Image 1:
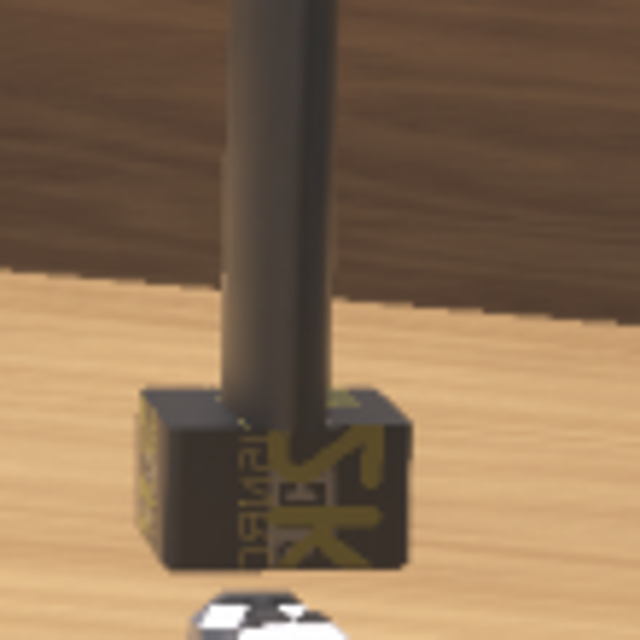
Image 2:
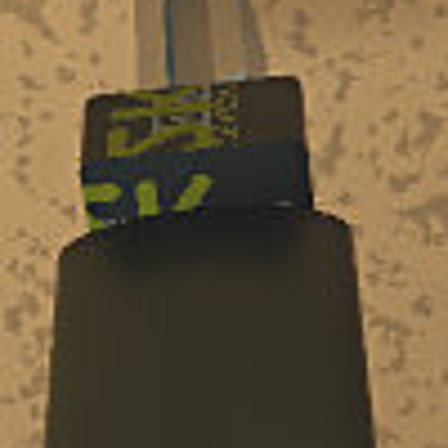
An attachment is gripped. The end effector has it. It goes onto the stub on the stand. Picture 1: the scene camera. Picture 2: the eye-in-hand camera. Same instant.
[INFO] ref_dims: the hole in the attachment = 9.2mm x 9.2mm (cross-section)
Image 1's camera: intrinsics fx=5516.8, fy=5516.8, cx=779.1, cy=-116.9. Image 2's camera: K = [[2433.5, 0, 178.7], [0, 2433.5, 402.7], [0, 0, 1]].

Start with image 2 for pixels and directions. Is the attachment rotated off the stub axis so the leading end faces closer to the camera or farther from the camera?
Closer
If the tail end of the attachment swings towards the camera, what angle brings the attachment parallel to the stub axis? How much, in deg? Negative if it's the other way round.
3
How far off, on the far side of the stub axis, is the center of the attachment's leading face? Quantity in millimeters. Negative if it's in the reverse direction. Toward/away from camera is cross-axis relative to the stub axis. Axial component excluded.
0.4
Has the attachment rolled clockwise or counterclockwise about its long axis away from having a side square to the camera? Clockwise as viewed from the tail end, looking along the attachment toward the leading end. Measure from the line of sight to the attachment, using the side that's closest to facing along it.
Counterclockwise
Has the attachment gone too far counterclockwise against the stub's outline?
No
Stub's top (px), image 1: [274, 604]
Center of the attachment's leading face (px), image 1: [270, 548]
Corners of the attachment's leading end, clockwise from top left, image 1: [133, 528], [370, 524], [411, 570], [164, 574]
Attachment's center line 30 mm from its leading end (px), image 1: [281, 92]
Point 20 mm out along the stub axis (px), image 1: [297, 302]
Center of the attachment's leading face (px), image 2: [203, 177]
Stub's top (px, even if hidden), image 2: [210, 149]
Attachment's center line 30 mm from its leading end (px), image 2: [207, 420]
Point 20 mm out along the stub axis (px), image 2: [221, 285]
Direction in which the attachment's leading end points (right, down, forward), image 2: [0.00, -0.59, 0.81]
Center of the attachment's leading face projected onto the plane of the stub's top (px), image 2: [201, 155]
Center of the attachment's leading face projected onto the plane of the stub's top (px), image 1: [266, 601]
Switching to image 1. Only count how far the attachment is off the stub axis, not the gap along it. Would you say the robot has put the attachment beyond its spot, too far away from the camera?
Yes
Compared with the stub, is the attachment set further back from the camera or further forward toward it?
Further back
